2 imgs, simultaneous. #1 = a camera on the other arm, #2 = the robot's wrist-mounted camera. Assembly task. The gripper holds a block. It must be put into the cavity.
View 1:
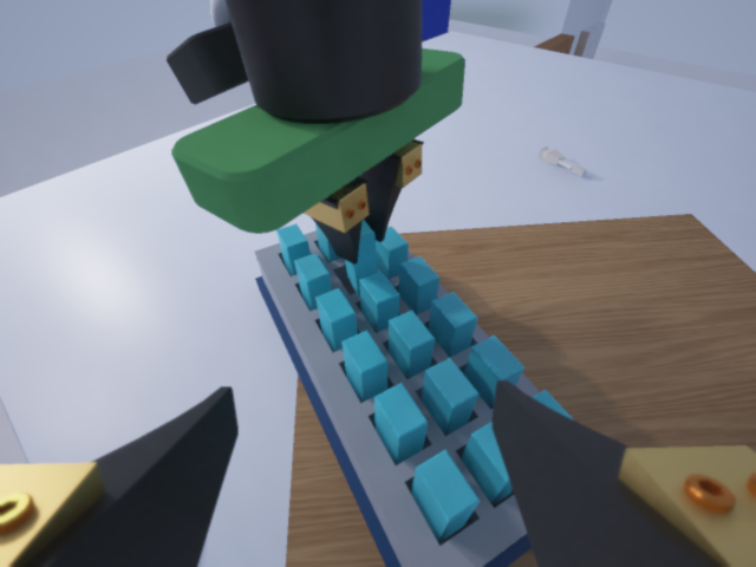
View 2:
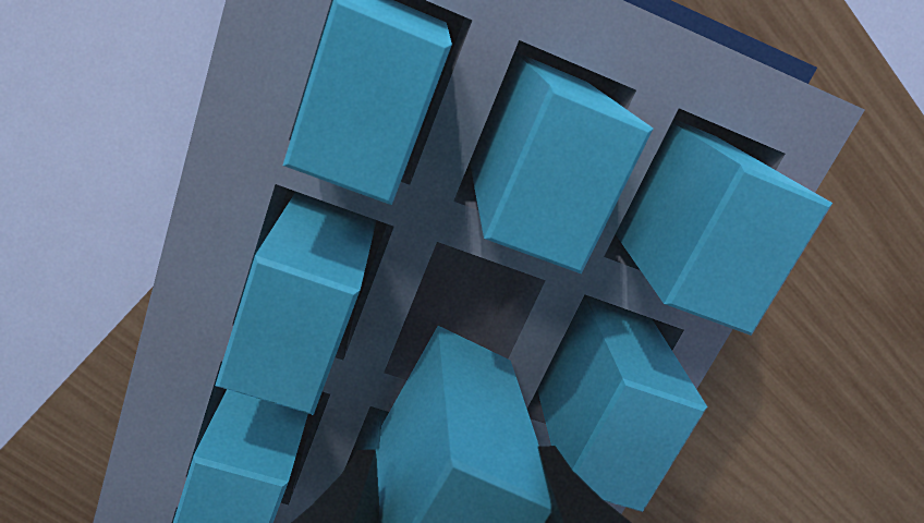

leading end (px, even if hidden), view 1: (363, 284)
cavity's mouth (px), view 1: (354, 276)
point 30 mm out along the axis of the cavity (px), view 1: (351, 242)
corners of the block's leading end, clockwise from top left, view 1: (349, 277), (368, 272), (379, 290), (359, 296)
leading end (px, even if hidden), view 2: (445, 391)
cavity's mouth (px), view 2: (462, 327)
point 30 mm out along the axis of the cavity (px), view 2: (470, 428)
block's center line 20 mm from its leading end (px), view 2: (451, 450)
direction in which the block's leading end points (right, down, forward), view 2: [-0.09, -0.28, 0.96]
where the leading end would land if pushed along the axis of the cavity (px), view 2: (445, 382)
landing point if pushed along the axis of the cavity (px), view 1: (364, 287)
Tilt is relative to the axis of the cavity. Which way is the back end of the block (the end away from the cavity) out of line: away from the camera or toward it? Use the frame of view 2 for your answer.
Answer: Toward it
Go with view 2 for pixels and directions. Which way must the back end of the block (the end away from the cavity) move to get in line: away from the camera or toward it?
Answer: Away from the camera
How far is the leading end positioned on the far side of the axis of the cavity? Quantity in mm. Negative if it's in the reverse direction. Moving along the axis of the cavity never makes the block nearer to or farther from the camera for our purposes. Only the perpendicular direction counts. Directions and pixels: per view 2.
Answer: +11.2
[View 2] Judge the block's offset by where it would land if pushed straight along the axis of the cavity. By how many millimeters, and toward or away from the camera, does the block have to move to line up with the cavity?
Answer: 11.2 mm toward the camera.
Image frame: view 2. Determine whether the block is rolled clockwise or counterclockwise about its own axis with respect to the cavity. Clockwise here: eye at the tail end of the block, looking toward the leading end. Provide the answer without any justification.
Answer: clockwise
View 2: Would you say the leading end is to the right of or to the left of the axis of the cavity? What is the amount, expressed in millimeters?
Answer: left, 3.7 mm
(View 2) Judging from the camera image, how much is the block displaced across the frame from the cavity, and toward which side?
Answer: 3.7 mm toward the left
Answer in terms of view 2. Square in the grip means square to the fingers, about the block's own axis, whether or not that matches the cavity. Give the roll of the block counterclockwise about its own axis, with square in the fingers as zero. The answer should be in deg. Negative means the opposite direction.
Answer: -29
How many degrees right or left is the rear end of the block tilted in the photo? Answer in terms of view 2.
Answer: 2° right.
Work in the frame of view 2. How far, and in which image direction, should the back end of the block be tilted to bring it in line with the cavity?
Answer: 2° to the left
